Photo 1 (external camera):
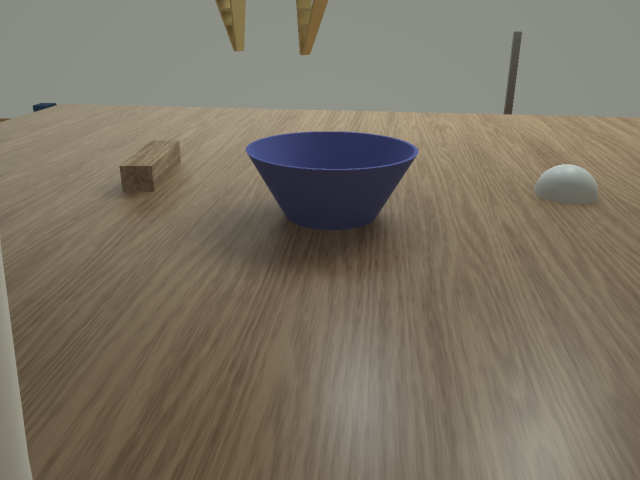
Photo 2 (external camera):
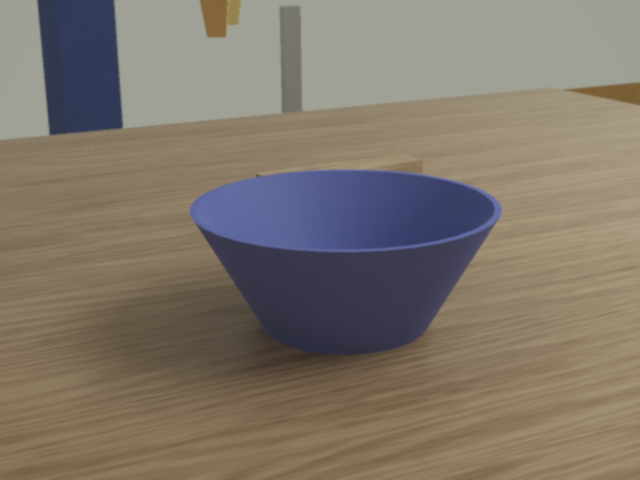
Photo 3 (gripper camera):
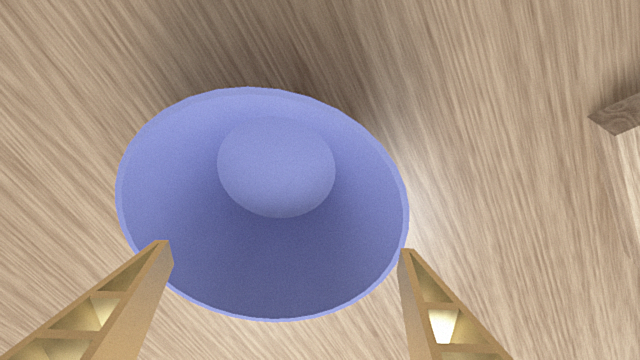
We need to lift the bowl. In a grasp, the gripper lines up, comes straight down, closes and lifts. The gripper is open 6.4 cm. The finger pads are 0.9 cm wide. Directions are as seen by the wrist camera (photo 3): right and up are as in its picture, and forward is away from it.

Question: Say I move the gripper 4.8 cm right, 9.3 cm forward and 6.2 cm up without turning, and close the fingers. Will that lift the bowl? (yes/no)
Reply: no

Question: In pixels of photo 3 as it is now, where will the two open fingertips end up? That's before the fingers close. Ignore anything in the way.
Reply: (332, 100) and (455, 104)

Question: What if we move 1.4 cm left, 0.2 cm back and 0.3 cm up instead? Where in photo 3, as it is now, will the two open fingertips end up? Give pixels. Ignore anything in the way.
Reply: (116, 244) and (348, 252)

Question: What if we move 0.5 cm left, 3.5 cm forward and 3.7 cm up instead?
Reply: (193, 136) and (366, 141)

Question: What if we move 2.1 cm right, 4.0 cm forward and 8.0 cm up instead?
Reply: (265, 23) and (432, 28)

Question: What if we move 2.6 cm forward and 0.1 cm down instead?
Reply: (199, 241) and (383, 247)
